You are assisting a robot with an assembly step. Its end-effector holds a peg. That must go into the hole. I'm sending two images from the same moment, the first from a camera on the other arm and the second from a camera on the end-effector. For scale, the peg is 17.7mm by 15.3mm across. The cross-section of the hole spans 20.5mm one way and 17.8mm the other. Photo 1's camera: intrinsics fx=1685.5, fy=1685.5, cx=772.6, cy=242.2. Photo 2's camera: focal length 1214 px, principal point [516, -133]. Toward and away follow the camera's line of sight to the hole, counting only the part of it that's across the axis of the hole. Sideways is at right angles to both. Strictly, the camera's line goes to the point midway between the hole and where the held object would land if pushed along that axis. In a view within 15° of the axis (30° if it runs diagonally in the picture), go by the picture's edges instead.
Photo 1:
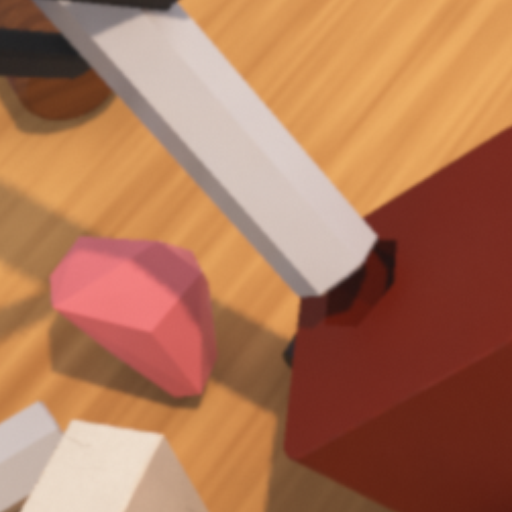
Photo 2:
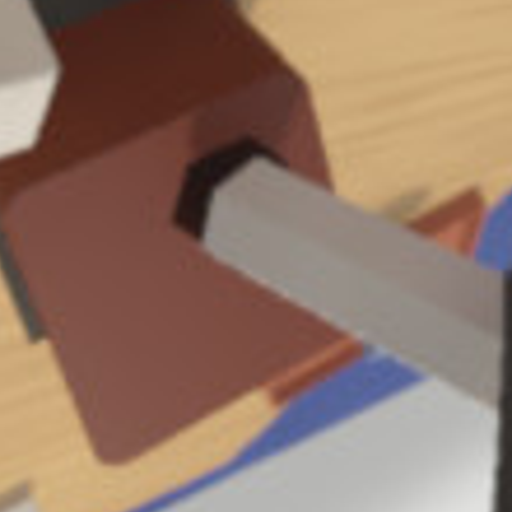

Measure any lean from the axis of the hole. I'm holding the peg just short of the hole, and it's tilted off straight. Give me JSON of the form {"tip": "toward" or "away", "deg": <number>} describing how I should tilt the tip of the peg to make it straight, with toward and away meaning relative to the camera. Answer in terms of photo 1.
{"tip": "away", "deg": 13}
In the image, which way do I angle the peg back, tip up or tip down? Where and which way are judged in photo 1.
Tip up
